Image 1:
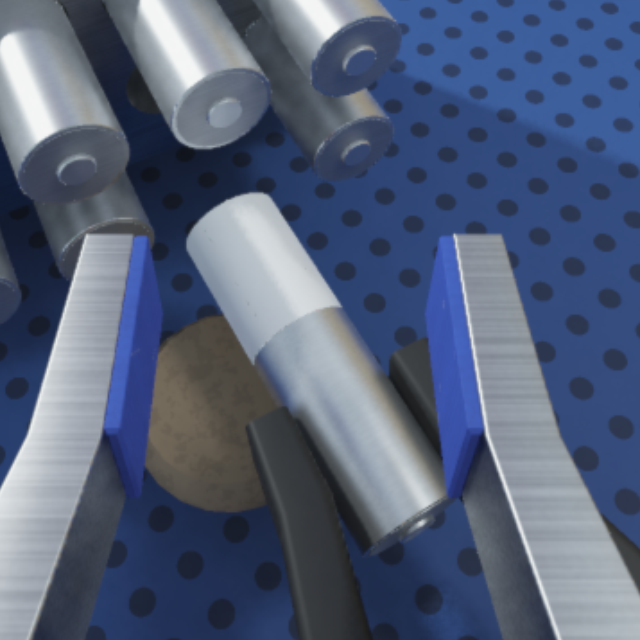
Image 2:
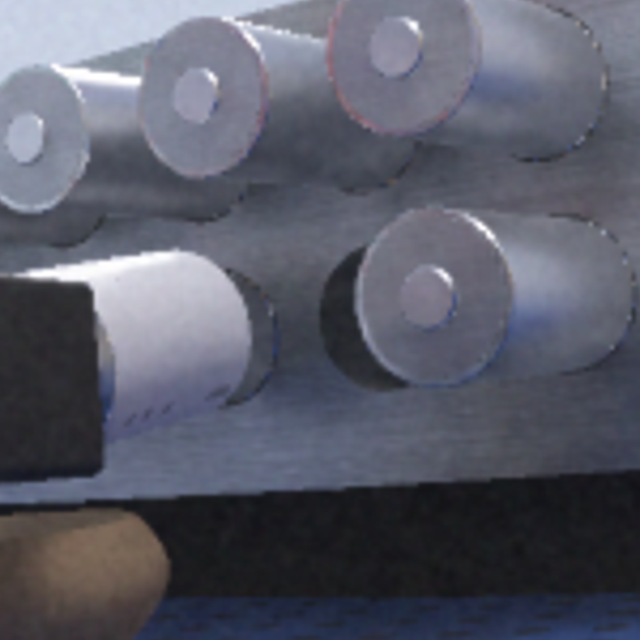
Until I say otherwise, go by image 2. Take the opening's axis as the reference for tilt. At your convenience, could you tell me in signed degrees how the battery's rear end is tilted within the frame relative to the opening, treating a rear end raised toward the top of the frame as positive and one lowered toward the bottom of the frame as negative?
-5°
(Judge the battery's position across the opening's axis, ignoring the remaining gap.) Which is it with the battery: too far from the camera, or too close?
Too far from the camera, 3.8 mm.
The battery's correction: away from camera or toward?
Toward the camera.
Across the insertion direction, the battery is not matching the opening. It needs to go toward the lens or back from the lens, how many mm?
Toward the lens, 3.8 mm.
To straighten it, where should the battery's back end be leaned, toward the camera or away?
It should be leaned away from the camera.
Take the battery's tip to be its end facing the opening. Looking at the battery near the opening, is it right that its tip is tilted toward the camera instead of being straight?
No
